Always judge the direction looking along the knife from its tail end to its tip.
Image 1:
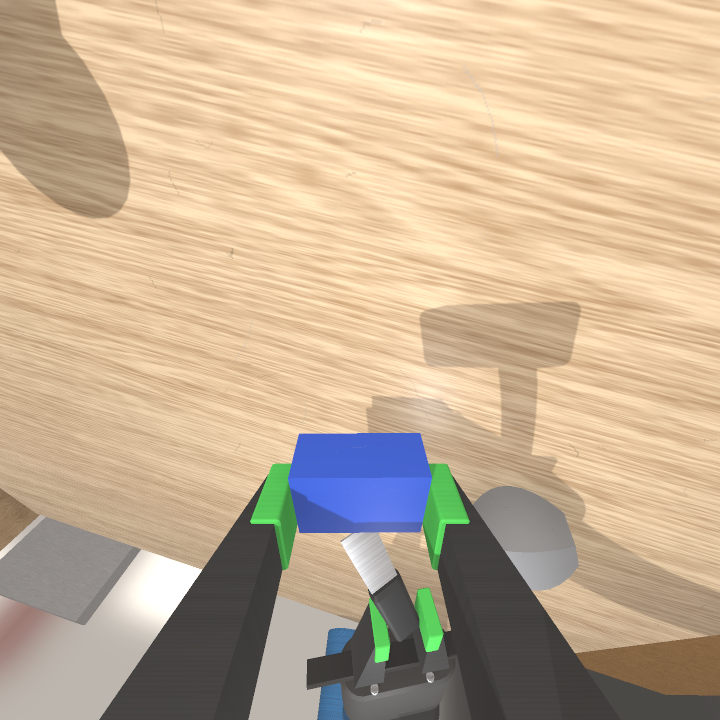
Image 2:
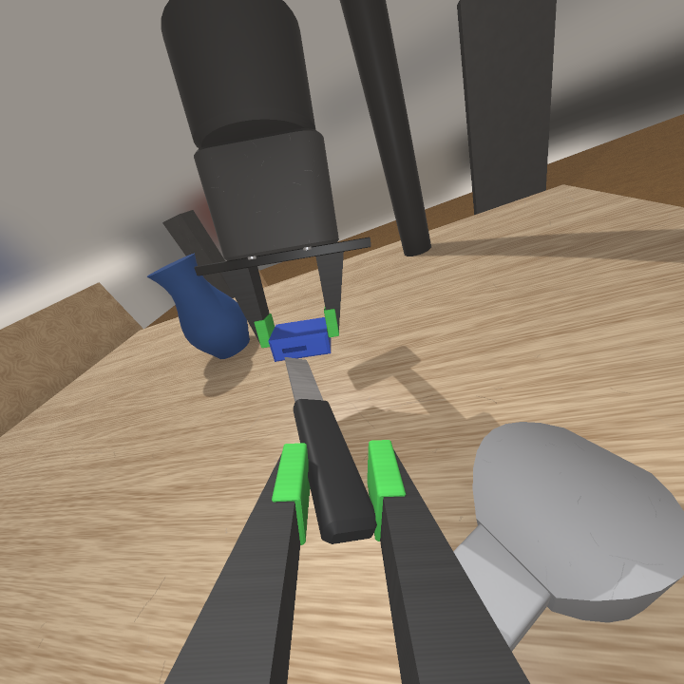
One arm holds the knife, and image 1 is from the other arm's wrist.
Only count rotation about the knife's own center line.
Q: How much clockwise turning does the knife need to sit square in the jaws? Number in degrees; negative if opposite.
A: -18

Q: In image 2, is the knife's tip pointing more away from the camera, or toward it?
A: away

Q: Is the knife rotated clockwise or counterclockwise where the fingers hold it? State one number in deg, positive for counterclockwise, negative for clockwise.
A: -18
